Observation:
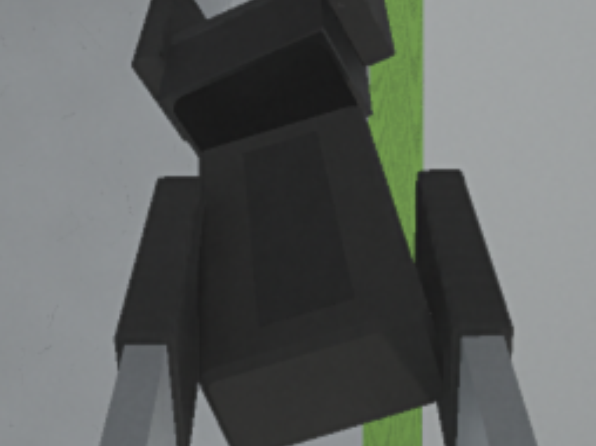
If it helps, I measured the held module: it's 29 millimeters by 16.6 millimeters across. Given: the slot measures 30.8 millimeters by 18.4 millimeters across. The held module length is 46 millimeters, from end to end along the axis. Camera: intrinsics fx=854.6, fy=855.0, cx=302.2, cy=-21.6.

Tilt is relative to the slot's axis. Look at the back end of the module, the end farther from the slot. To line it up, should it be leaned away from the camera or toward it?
Away

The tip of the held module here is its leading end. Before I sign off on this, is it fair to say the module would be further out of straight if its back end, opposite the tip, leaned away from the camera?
No

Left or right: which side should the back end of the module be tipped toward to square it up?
Left

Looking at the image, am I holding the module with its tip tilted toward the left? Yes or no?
Yes

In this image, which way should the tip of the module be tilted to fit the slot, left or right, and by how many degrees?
Right, 6 degrees

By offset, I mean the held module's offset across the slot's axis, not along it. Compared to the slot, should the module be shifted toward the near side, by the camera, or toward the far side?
Toward the near side, 2.3 mm.

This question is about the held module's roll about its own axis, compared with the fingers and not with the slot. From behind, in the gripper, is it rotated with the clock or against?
against

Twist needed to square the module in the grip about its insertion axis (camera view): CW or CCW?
CW

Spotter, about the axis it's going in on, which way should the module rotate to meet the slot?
Counterclockwise

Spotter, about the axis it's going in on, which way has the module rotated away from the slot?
Clockwise

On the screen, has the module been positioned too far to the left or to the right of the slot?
It has been positioned too far to the right.
